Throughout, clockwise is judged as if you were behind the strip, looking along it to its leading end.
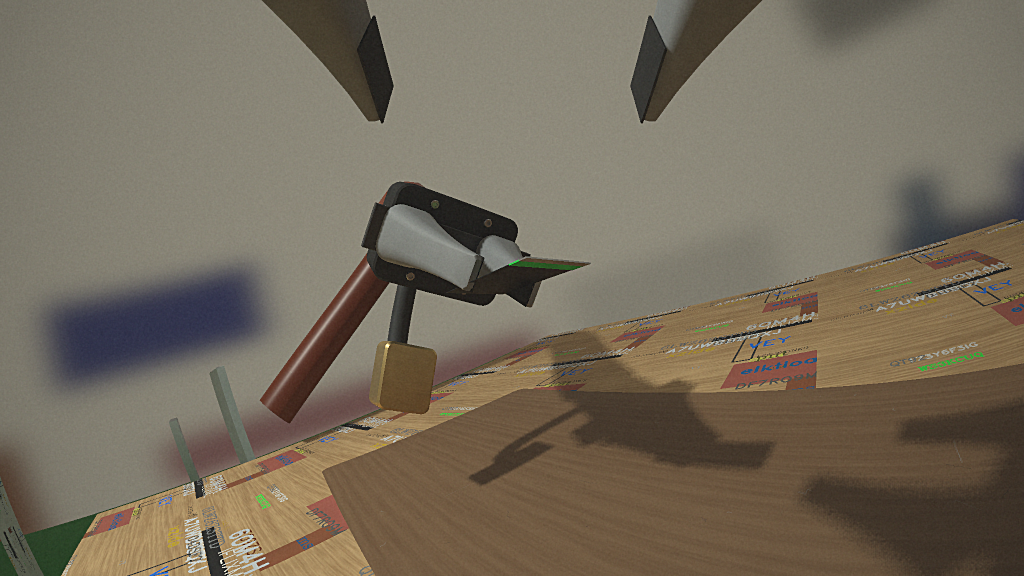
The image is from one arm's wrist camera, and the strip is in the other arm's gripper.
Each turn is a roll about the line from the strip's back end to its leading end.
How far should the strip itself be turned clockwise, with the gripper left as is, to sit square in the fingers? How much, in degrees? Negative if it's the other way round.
-13

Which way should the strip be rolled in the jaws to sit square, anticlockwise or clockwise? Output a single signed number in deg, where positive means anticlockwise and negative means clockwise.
13

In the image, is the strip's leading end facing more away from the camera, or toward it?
toward
